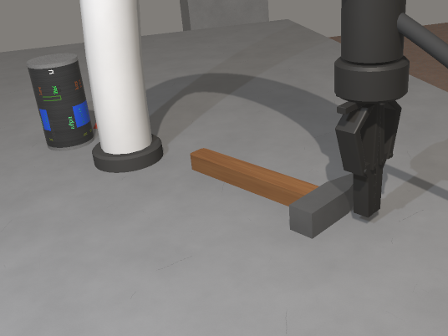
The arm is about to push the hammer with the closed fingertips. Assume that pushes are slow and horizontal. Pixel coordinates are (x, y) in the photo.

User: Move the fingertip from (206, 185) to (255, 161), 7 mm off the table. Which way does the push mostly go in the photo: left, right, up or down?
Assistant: right

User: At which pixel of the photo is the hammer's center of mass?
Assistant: (318, 201)

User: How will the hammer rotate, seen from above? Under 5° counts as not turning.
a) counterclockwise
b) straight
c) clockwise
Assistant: c
